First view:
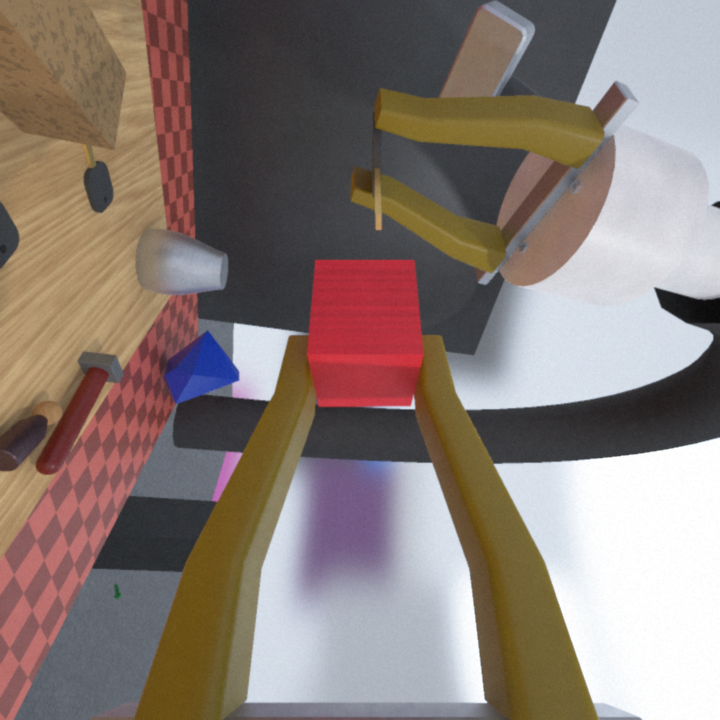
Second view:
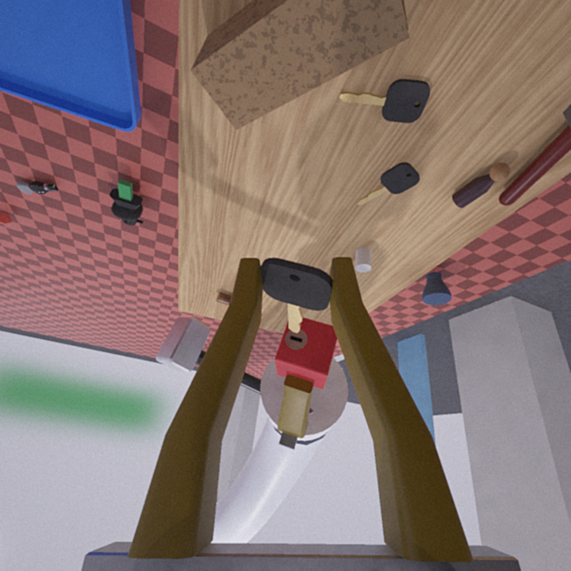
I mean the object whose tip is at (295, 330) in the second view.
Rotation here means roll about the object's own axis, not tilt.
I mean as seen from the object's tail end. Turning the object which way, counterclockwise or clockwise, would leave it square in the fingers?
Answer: counterclockwise

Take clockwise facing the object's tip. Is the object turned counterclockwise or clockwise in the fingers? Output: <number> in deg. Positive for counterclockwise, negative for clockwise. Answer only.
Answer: 18

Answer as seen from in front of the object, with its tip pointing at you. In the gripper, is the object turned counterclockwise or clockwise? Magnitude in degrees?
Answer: 18° counterclockwise

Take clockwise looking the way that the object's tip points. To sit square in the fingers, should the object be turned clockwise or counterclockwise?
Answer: counterclockwise

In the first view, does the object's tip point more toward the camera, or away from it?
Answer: toward
